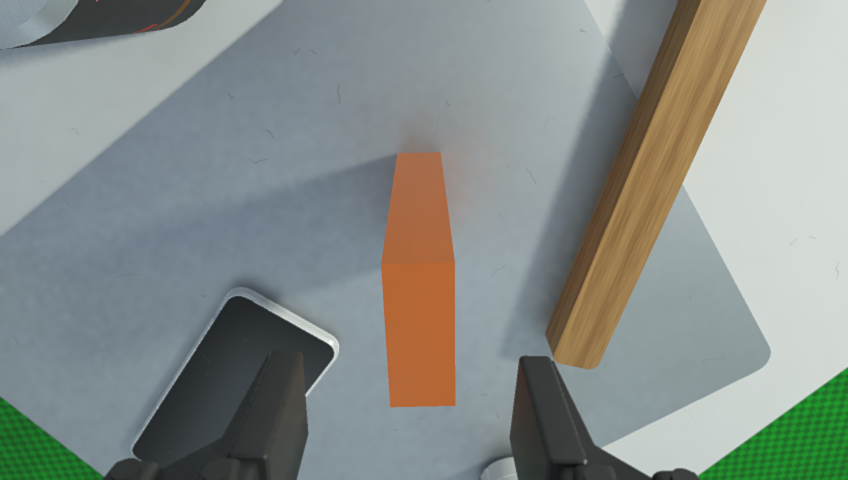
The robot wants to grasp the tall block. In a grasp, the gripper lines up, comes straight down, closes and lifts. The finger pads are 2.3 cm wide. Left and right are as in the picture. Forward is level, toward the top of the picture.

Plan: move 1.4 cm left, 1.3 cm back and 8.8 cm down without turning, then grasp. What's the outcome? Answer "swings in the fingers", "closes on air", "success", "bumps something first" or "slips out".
bumps something first
